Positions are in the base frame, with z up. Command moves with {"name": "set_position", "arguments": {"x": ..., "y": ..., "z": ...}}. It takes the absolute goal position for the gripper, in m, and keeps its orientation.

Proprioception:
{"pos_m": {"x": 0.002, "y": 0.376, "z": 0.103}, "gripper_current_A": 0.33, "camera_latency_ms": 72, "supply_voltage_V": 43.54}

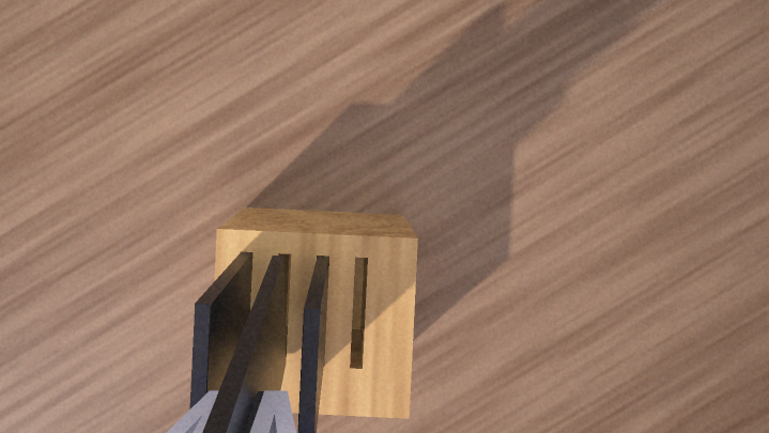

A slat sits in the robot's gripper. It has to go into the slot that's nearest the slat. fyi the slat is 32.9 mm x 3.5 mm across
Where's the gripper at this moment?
{"x": 0.002, "y": 0.376, "z": 0.103}
